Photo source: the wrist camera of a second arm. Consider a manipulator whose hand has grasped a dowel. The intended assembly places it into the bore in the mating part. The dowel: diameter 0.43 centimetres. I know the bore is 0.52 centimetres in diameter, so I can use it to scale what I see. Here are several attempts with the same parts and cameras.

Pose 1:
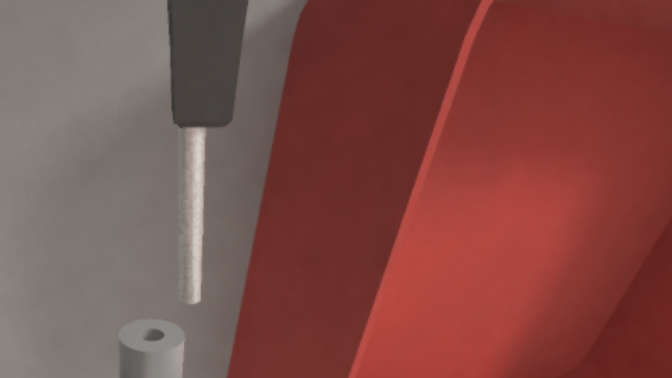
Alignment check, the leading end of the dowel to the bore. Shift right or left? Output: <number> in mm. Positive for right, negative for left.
-7
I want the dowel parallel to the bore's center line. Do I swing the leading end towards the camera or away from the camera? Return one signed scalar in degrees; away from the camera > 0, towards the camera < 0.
3
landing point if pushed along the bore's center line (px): (186, 343)
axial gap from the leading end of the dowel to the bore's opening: 10 mm

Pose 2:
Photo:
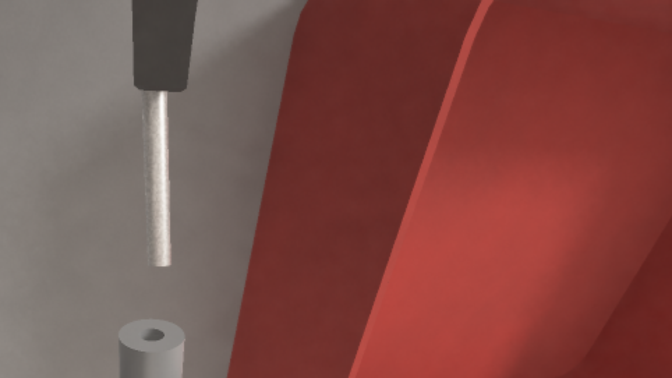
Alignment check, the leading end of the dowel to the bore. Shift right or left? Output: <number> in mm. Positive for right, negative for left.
-1
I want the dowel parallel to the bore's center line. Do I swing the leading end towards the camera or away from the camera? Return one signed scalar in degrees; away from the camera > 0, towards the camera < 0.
15
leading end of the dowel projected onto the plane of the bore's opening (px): (157, 336)
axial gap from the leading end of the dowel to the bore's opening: 15 mm

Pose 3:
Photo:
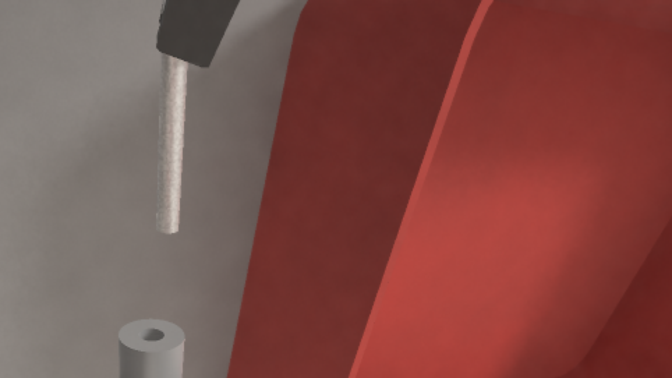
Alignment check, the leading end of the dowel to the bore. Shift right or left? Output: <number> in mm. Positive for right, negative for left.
-2
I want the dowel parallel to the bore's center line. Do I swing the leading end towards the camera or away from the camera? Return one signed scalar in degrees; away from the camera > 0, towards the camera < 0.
-1
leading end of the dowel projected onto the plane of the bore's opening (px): (163, 321)
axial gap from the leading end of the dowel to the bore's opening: 20 mm

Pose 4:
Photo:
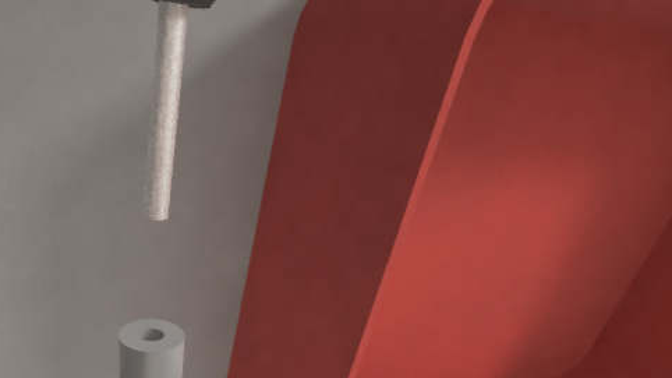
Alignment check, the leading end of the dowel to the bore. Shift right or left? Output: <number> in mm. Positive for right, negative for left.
0
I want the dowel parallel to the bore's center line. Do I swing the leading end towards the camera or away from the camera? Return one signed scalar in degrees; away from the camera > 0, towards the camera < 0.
2
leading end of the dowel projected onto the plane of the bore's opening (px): (152, 339)
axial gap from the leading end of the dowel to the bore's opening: 25 mm

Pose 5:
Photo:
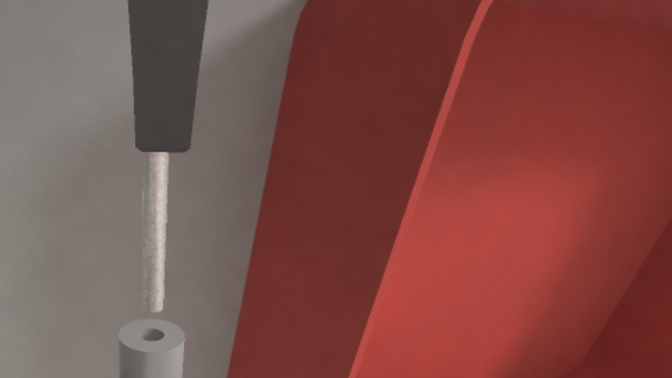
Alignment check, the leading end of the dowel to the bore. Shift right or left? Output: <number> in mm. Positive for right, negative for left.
0
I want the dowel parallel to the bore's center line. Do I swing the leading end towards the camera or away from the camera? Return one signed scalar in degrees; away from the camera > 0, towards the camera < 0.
0
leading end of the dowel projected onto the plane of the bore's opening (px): (151, 334)
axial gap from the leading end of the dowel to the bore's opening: 6 mm
